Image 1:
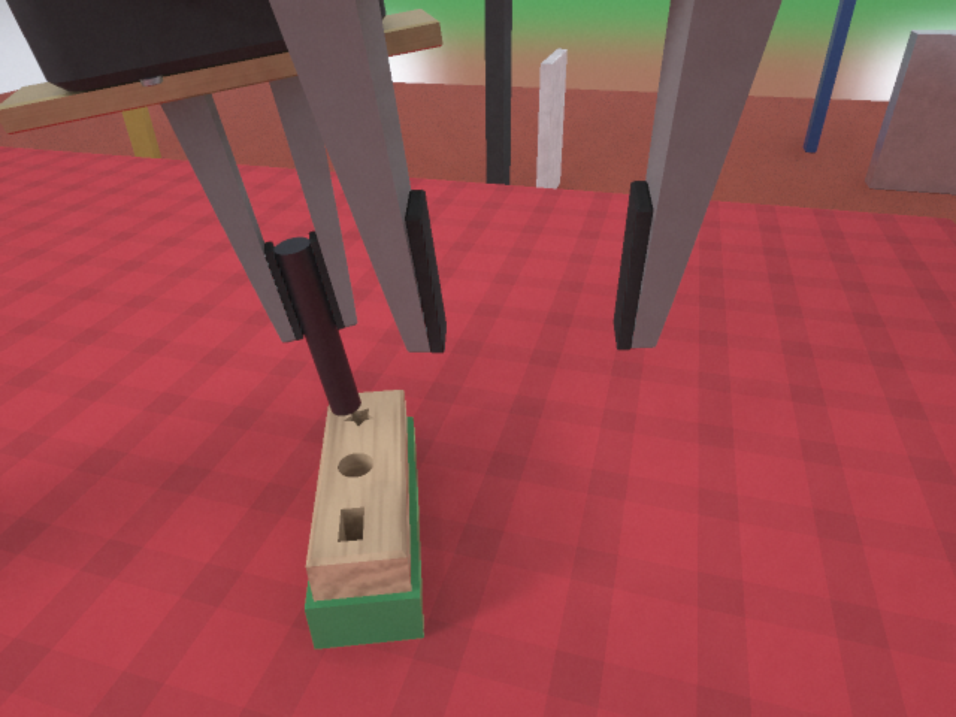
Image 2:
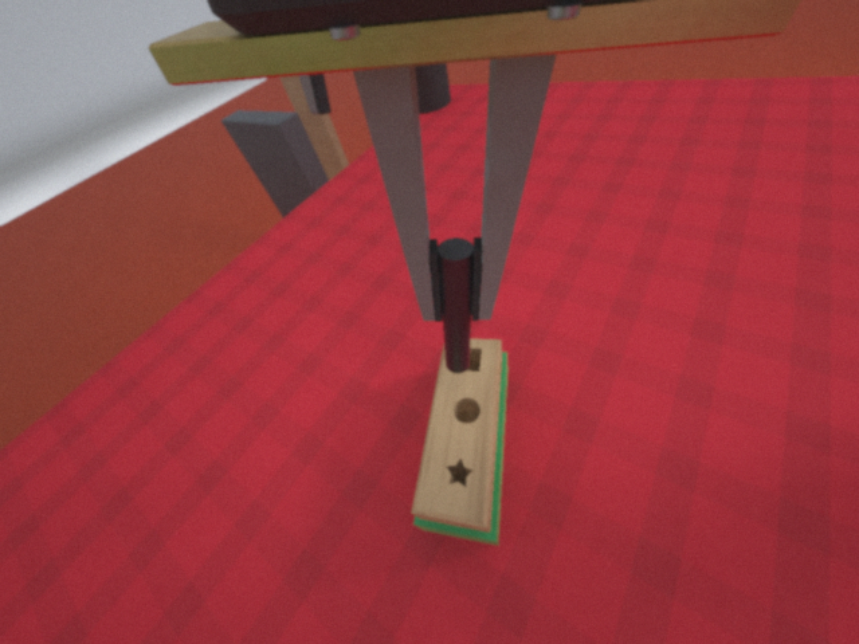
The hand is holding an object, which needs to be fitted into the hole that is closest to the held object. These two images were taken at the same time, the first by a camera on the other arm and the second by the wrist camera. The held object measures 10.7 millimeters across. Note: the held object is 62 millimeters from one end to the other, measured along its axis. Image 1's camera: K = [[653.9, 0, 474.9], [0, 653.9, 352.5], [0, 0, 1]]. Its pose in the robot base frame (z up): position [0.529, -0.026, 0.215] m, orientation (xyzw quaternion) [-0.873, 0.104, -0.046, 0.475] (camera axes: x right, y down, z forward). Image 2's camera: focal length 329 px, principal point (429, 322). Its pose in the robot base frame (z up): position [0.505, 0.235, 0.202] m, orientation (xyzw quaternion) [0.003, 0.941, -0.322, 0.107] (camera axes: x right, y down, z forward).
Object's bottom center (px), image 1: (346, 405)
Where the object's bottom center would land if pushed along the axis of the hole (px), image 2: (466, 396)
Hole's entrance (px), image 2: (466, 410)
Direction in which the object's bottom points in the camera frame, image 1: [0.13, 0.79, 0.60]
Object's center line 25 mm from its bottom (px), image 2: (456, 327)
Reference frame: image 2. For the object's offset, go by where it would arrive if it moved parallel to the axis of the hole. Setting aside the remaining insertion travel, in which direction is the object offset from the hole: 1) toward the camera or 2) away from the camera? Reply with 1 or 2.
2
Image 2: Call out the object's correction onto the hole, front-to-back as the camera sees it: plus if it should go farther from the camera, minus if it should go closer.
-7.3 mm
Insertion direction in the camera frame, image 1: [0.02, 0.84, 0.54]
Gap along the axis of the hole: 34.4 mm
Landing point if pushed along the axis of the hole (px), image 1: (357, 478)
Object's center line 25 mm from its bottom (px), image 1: (326, 348)
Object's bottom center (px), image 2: (457, 363)
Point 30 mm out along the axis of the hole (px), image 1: (346, 402)
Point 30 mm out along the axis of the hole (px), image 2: (458, 383)
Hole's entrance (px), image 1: (355, 465)
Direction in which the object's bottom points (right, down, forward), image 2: [0.08, 0.64, 0.76]
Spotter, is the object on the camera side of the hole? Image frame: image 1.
Yes
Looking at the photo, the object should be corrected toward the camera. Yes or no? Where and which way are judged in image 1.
No
